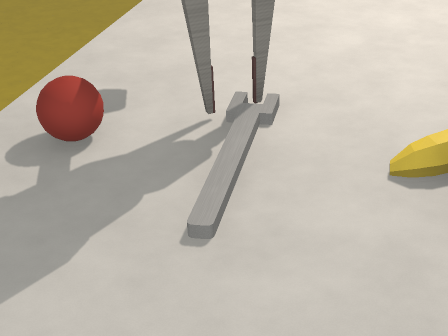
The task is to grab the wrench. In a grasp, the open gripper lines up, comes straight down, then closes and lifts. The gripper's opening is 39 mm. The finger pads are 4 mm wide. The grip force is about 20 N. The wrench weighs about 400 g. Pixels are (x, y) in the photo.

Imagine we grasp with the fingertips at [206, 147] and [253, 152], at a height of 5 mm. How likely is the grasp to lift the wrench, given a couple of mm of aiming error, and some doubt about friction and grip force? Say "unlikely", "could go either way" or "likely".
likely
